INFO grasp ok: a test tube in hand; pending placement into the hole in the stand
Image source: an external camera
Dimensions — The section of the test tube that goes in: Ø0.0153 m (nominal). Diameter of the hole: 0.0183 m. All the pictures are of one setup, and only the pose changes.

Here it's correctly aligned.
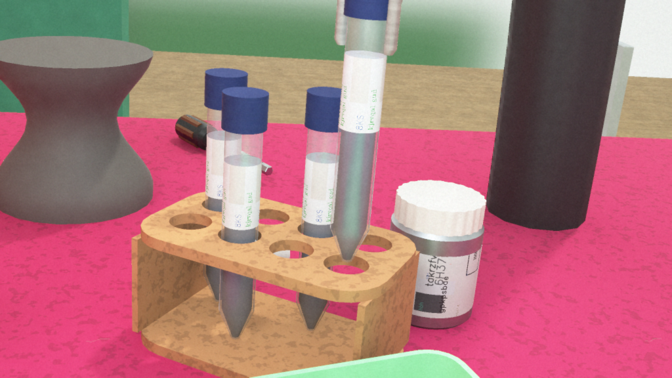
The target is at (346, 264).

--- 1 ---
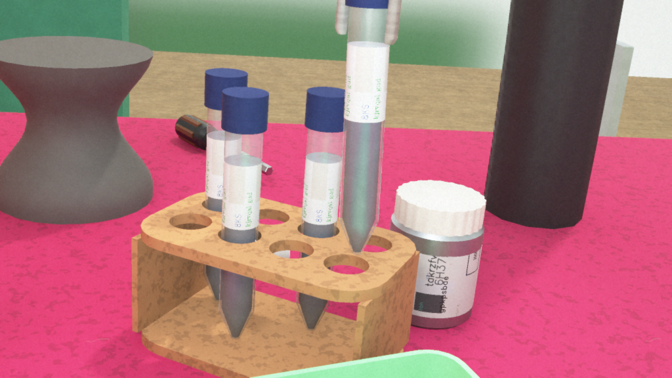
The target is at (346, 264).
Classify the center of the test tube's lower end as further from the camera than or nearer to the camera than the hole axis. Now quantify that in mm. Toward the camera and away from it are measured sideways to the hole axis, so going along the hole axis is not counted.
further, 0.7 mm

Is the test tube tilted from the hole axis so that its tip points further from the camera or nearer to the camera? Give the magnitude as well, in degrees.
nearer, 1°
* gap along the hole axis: 5.0 mm

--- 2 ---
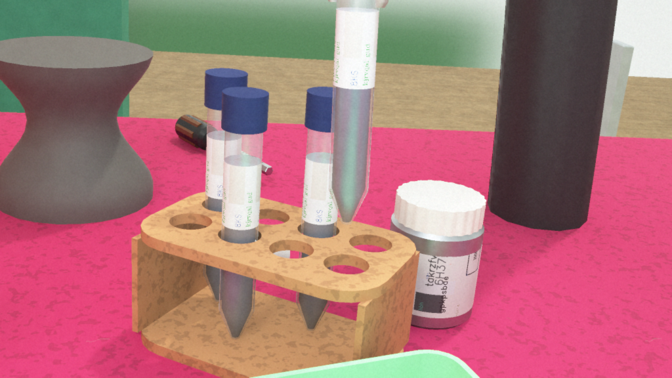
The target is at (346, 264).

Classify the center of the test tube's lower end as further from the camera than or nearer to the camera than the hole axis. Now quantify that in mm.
further, 1.7 mm

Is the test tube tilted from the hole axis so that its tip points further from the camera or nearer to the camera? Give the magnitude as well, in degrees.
nearer, 1°
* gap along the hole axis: 16.9 mm

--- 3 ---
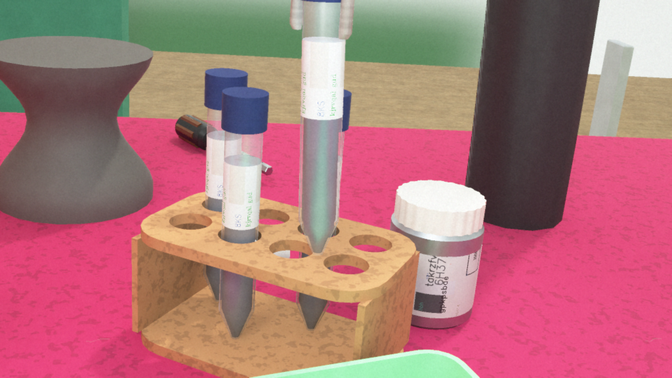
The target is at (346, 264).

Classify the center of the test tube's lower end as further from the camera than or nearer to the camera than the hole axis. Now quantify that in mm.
nearer, 6.8 mm

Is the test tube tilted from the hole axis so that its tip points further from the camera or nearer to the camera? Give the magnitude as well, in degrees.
nearer, 2°
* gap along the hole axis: 6.6 mm

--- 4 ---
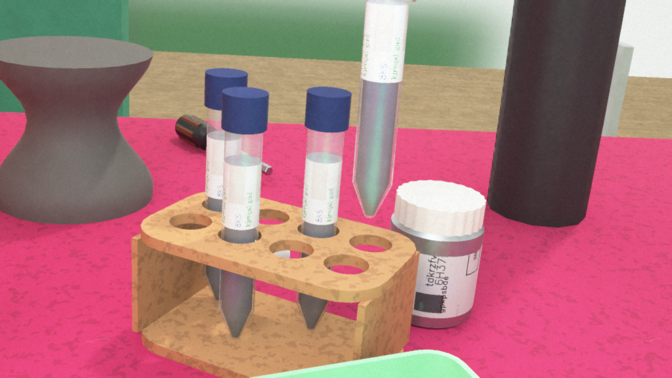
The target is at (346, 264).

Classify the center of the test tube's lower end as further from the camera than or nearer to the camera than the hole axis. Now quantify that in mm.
further, 2.5 mm

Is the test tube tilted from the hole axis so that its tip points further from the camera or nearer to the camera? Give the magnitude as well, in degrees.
nearer, 1°
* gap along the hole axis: 20.2 mm

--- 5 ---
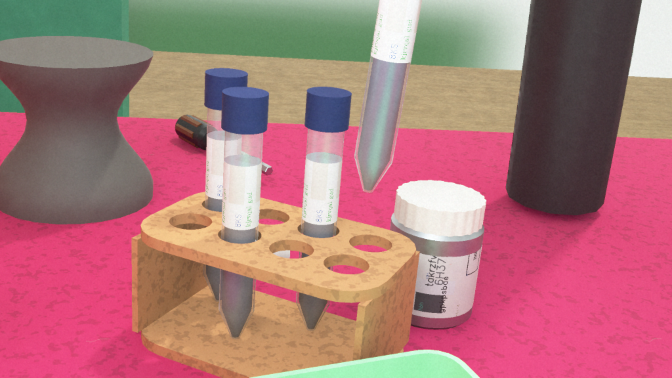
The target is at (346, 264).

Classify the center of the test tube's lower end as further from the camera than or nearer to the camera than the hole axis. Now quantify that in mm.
further, 14.7 mm

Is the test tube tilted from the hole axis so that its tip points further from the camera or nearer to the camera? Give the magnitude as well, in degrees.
further, 1°
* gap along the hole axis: 26.2 mm

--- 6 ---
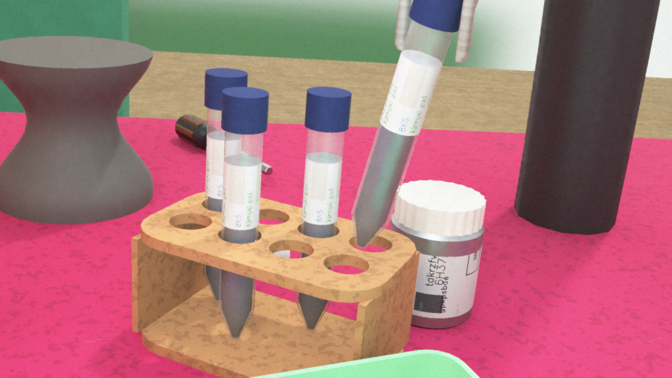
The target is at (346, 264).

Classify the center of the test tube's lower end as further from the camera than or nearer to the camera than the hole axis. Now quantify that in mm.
further, 8.4 mm

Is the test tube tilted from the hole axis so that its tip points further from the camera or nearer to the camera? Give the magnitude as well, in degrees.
further, 7°
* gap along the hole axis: 4.5 mm

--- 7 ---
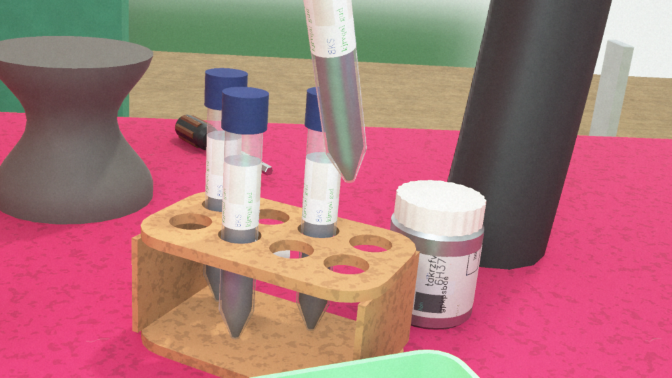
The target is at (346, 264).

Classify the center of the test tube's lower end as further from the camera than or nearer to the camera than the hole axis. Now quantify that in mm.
nearer, 5.3 mm

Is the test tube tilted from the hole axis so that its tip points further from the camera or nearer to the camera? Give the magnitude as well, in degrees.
further, 16°
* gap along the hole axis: 37.0 mm
